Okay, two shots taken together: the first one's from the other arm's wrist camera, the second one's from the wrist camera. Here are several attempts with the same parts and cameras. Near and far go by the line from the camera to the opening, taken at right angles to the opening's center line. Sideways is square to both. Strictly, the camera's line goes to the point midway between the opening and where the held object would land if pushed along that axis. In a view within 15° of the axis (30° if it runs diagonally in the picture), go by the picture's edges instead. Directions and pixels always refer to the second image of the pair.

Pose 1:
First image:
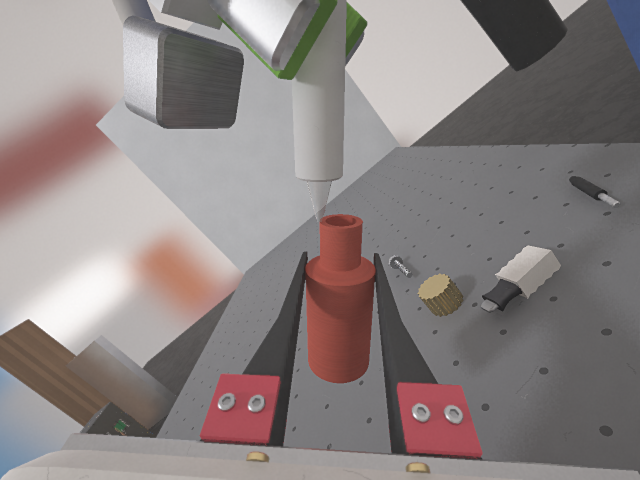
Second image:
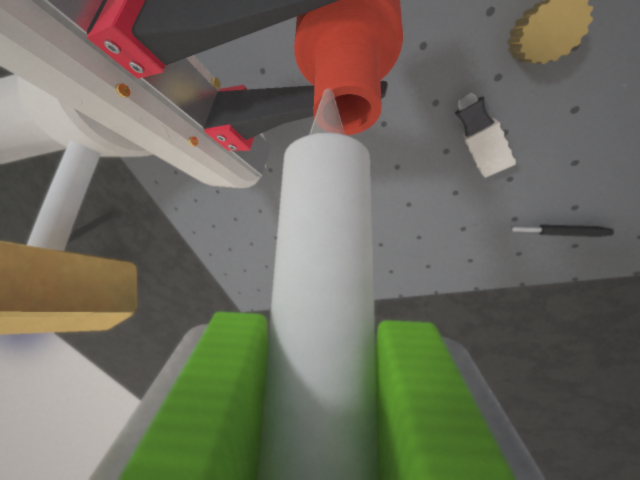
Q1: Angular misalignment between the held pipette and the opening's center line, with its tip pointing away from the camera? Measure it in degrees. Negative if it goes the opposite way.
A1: 0.0
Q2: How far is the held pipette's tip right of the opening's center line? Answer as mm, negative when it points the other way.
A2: -4.9

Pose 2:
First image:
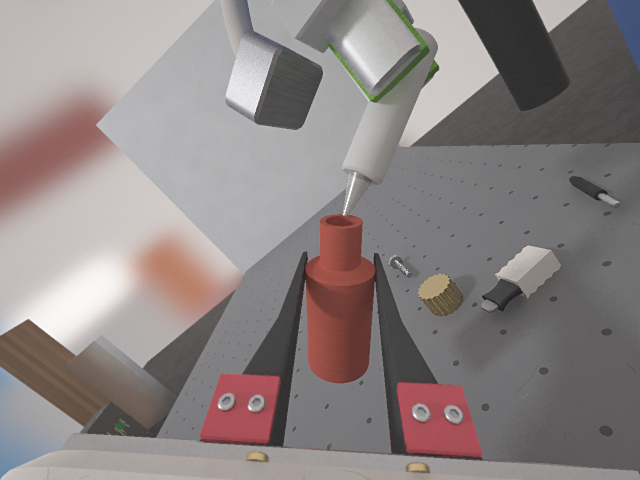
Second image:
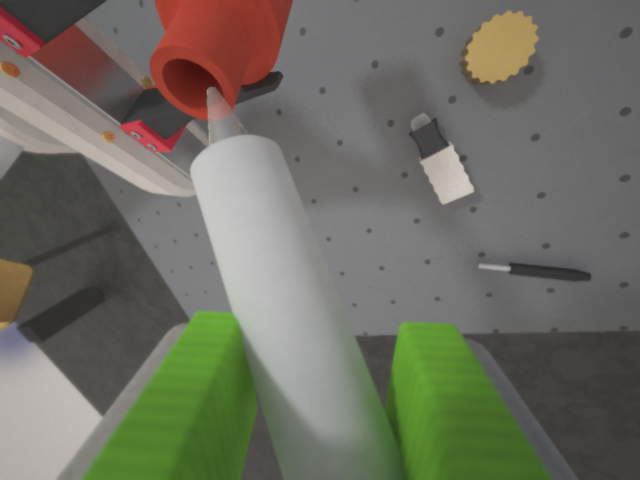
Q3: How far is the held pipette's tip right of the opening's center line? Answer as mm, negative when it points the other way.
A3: 3.4
